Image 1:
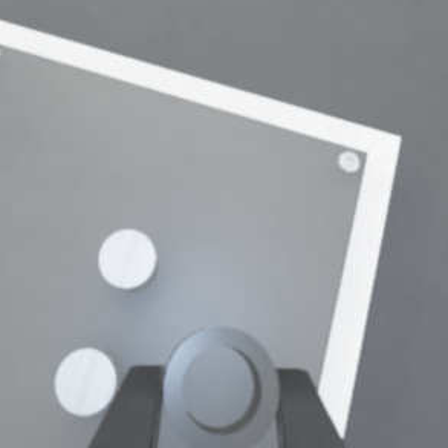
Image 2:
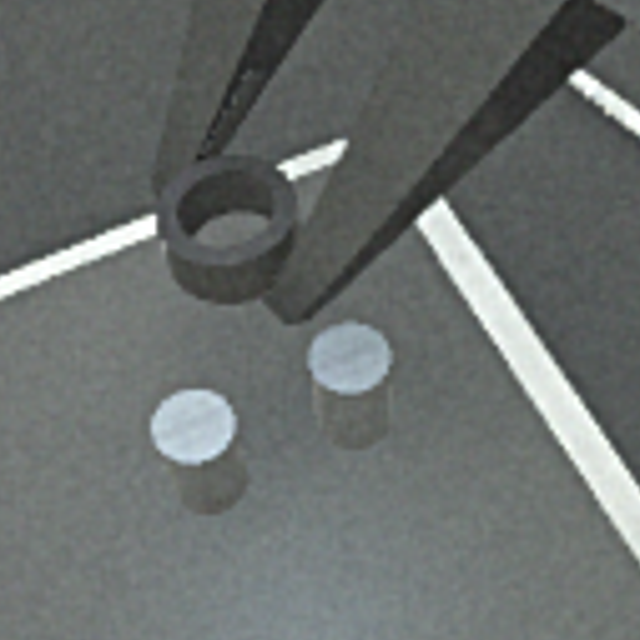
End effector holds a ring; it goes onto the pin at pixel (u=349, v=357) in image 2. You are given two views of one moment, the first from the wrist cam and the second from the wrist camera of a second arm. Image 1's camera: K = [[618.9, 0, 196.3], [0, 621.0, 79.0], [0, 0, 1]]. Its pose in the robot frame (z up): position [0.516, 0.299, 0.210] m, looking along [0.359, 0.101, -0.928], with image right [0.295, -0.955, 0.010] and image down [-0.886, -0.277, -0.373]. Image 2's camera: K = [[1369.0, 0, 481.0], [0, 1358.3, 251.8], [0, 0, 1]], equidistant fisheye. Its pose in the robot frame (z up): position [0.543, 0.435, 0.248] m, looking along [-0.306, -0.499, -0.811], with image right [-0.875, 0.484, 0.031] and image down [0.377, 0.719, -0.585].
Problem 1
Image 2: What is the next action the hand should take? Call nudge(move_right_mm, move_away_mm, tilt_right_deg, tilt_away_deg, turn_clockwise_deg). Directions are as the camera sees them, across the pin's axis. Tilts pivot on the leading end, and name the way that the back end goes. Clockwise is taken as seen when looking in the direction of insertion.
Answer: nudge(17.1, -26.2, 2, -2, 0)
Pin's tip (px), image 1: [85, 381]
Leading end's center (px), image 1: [216, 385]
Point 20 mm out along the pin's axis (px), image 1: [70, 389]
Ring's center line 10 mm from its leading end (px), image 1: [220, 388]
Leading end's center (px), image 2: [236, 249]
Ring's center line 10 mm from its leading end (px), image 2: [227, 215]
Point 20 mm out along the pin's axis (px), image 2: [343, 293]
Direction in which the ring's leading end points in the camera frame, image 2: [0.01, 0.61, 0.79]
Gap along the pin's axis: 1 mm
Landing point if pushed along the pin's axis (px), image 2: [236, 251]
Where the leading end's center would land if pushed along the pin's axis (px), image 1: [216, 384]
